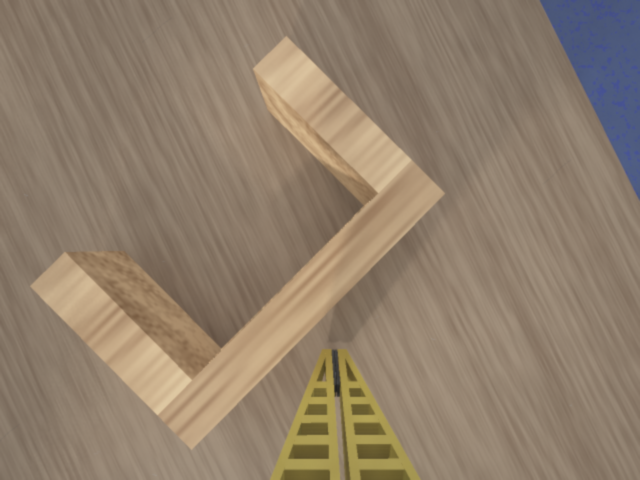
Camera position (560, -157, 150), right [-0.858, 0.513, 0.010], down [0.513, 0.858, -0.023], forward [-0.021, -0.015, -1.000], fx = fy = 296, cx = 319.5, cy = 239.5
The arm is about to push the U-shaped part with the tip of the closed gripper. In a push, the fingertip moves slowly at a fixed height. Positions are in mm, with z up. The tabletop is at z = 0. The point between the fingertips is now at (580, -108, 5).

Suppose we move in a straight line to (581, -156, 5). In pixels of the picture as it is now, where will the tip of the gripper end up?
(280, 271)

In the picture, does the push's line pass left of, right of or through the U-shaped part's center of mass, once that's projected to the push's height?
Through it

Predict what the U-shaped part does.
It slides along with almost no turn.
